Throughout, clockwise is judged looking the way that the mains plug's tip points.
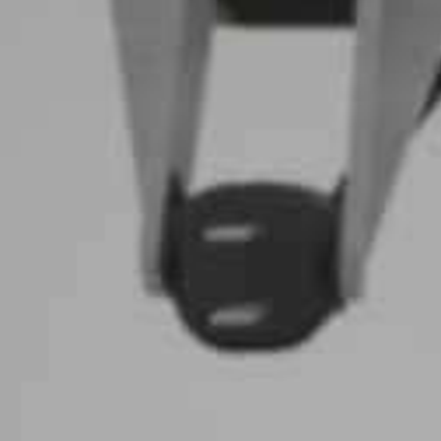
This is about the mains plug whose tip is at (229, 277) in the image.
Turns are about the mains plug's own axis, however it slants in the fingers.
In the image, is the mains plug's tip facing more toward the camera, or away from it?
Toward
